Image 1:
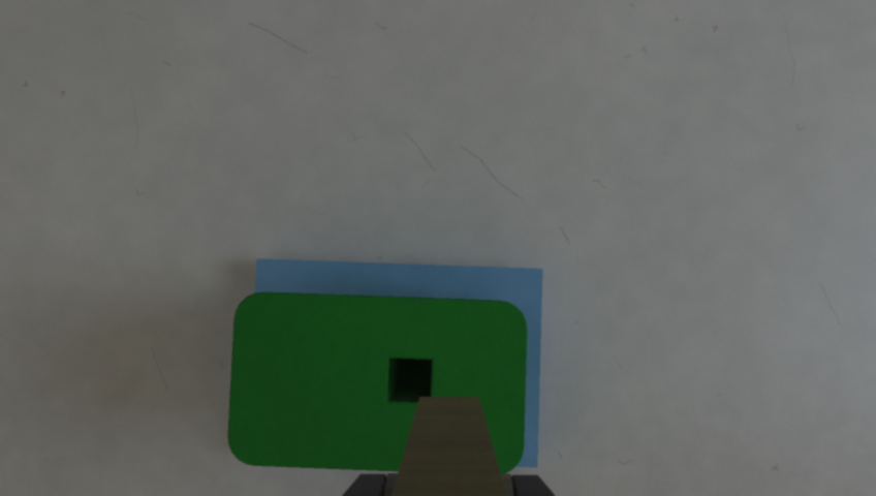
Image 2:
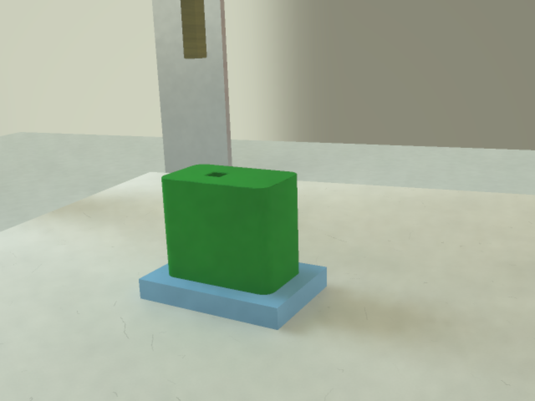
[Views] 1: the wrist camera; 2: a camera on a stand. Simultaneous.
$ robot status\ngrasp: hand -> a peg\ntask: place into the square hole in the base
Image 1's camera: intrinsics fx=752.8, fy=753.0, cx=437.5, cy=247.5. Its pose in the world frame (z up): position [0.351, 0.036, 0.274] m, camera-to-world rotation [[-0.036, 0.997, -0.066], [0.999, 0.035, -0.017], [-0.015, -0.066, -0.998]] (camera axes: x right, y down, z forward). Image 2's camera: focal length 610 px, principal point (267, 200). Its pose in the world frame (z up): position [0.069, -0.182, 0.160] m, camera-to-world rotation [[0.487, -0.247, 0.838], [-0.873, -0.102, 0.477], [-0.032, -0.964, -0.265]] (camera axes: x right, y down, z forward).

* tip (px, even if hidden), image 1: (449, 426)
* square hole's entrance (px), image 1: (409, 380)
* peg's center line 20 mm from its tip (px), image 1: (449, 451)
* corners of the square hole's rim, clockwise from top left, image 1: (388, 358), (431, 359), (430, 403), (387, 401)
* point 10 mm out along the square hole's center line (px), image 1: (407, 385)
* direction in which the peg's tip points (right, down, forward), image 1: [0.02, 0.06, 1.00]
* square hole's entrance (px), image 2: (216, 174)
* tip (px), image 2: (195, 58)
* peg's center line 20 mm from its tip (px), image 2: (193, 23)
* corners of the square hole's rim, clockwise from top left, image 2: (204, 175), (214, 171), (229, 173), (219, 176)
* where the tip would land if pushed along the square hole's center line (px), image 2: (202, 173)
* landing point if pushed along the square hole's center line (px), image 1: (449, 380)
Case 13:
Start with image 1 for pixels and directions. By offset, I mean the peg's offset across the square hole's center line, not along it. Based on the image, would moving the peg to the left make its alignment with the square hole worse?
No
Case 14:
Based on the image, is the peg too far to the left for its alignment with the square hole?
No
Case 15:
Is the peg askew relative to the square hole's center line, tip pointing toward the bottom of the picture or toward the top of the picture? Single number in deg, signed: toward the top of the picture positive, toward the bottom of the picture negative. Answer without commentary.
0
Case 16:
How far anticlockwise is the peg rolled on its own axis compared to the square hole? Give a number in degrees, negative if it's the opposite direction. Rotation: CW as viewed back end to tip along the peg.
2
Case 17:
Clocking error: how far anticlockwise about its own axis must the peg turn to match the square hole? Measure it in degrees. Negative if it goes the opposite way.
-2
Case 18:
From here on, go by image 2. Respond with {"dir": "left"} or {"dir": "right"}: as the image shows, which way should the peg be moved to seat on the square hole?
{"dir": "right"}
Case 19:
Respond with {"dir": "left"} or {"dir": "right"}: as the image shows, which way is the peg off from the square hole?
{"dir": "left"}
